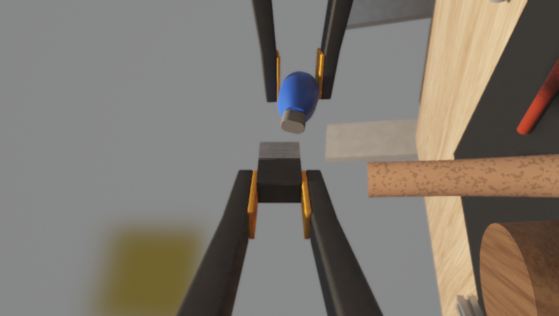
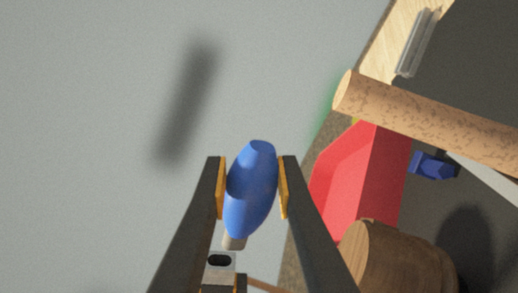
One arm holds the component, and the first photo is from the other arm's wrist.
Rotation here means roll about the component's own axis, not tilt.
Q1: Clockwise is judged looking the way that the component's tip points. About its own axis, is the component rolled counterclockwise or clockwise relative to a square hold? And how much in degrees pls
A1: counterclockwise, 10.9°
